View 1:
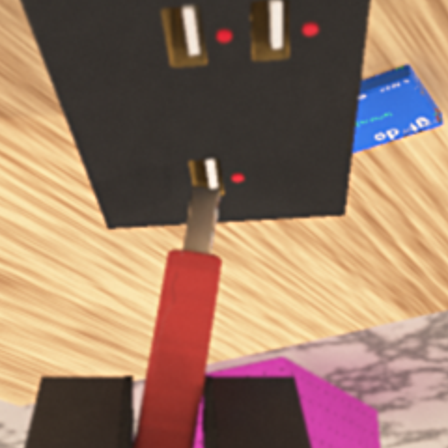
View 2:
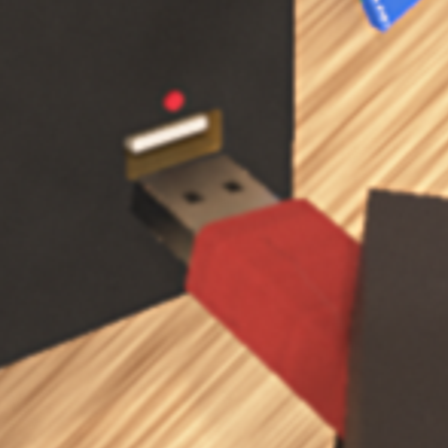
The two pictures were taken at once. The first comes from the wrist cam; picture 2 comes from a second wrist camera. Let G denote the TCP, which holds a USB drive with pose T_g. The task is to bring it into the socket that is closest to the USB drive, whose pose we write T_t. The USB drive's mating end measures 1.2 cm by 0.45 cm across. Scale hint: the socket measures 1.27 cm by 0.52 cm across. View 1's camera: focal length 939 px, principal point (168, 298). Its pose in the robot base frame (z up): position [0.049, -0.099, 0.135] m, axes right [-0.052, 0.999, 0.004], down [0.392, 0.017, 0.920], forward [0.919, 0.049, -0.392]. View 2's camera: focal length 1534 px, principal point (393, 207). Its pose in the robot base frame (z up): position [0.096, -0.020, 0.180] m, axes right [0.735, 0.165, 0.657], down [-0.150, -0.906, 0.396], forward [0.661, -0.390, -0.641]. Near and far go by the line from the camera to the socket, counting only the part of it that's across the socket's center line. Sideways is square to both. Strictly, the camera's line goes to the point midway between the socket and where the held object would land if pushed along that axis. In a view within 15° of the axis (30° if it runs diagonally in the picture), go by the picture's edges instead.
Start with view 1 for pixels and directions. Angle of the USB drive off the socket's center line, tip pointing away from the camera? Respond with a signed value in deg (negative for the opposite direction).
-2
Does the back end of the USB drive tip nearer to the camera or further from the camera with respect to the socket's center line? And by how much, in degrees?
further, 2 deg
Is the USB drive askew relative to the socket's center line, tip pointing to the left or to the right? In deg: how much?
right, 10 deg
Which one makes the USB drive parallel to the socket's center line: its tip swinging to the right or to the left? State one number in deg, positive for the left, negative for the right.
10
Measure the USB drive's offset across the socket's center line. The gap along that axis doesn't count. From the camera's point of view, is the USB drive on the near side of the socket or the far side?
The near side.
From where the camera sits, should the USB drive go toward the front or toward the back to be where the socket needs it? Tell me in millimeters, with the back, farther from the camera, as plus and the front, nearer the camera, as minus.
+5 mm
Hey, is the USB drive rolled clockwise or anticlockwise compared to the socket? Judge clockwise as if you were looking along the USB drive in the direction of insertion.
clockwise
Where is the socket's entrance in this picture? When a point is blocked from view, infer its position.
(206, 178)
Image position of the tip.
(205, 203)
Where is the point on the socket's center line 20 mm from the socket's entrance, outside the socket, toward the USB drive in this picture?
(209, 282)
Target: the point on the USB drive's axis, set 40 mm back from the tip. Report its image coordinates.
(166, 435)
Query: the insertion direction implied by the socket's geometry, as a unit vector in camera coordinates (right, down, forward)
[0.00, -0.92, 0.39]
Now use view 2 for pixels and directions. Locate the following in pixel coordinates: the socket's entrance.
(174, 143)
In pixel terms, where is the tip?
(177, 181)
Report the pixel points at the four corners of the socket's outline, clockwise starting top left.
(124, 138), (220, 107), (221, 148), (127, 180)
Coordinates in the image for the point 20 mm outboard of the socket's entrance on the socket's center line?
(283, 215)
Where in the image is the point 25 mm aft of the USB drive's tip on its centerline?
(326, 313)
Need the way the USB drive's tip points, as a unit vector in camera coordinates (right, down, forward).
[-0.66, -0.53, 0.53]
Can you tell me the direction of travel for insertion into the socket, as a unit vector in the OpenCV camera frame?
[-0.66, -0.40, 0.64]
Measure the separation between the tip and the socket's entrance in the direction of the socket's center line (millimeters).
7 mm
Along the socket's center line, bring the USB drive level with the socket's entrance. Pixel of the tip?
(139, 156)
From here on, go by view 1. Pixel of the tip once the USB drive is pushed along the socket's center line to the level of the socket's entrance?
(204, 165)
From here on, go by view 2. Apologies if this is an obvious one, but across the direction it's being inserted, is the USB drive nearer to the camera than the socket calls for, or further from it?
nearer
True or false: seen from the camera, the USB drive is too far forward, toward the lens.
True
